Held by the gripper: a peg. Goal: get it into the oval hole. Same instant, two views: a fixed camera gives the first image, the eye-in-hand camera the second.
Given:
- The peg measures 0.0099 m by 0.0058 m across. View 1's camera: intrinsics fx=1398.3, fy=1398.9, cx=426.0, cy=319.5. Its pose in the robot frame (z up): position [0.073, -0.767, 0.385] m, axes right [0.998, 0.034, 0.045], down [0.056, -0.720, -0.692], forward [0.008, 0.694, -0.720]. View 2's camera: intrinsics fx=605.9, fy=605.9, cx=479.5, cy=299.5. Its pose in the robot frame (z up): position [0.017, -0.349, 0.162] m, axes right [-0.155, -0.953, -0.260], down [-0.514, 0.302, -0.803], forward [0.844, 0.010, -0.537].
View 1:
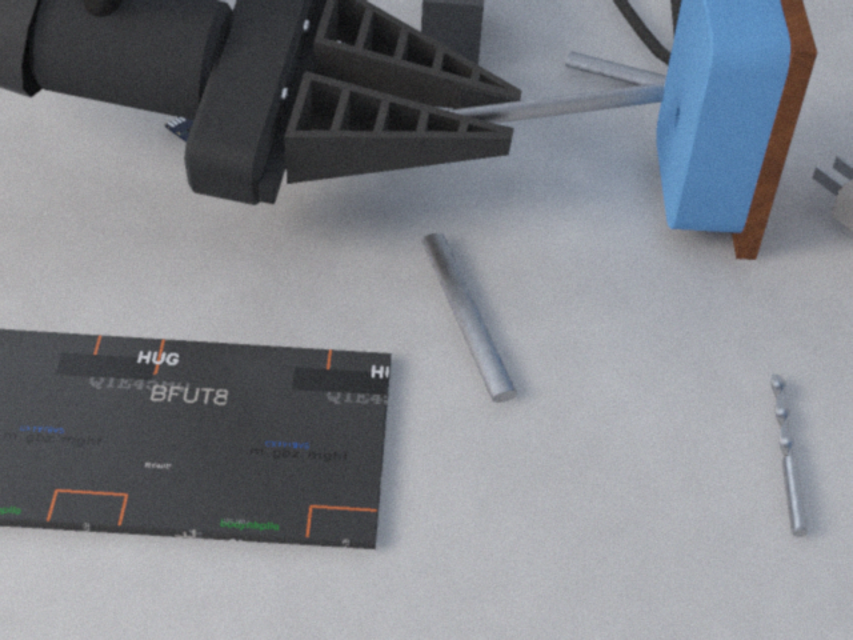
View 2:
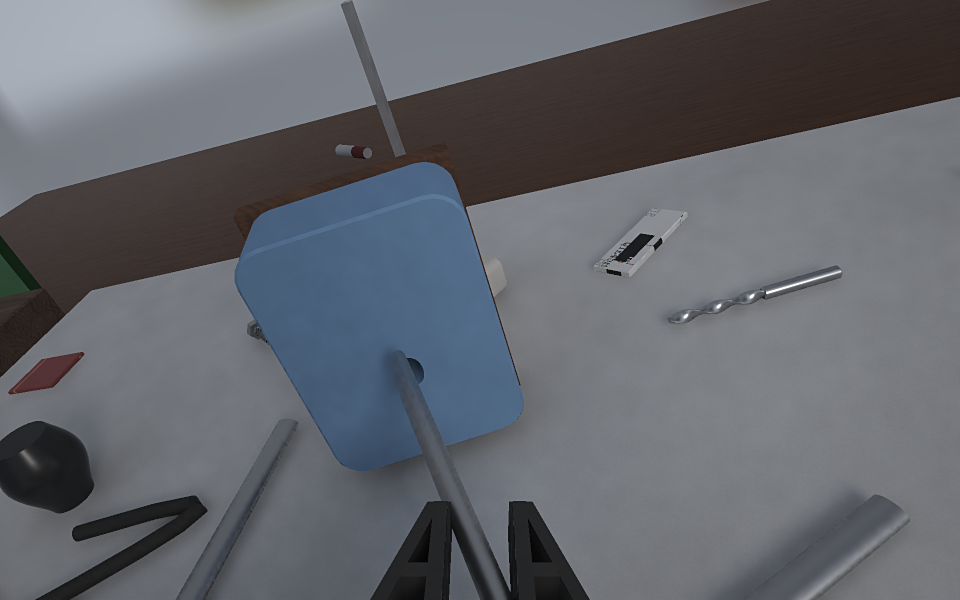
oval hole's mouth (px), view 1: (677, 117)
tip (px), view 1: (661, 92)
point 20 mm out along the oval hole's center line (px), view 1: (627, 114)
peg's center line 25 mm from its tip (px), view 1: (599, 100)
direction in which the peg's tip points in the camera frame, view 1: [0.99, -0.14, 0.08]
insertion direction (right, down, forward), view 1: [1.00, 0.05, 0.01]
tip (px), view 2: (397, 363)
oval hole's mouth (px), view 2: (412, 371)
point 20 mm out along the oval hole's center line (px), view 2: (416, 413)
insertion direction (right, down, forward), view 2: [-0.16, -0.51, 0.84]
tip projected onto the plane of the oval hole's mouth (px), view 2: (396, 348)
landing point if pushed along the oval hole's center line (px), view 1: (681, 93)

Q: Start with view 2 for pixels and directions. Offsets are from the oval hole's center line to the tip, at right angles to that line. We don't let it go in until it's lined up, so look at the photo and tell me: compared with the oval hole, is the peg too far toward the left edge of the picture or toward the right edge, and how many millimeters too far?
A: Toward the left edge, 4.2 mm

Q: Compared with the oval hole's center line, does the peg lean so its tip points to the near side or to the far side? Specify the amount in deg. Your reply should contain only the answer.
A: 2° to the near side

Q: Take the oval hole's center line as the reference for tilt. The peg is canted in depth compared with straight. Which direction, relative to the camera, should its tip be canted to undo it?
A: Away from the camera

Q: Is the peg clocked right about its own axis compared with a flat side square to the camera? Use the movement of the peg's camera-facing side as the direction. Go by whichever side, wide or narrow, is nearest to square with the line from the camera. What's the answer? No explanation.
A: yes

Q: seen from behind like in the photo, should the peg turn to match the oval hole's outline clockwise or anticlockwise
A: anticlockwise

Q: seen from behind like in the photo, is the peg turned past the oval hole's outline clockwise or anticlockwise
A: clockwise

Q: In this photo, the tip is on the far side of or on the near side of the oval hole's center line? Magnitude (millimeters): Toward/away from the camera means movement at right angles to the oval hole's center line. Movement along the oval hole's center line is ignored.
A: 9.8 mm to the near side

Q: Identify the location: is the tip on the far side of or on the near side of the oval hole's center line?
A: near side

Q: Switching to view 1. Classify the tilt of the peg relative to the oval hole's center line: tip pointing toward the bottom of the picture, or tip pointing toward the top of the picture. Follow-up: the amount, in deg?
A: 10° up

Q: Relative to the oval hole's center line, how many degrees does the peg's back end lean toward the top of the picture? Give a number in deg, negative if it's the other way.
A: -10

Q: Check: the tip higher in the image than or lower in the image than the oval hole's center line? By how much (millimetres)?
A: 9.4 mm higher
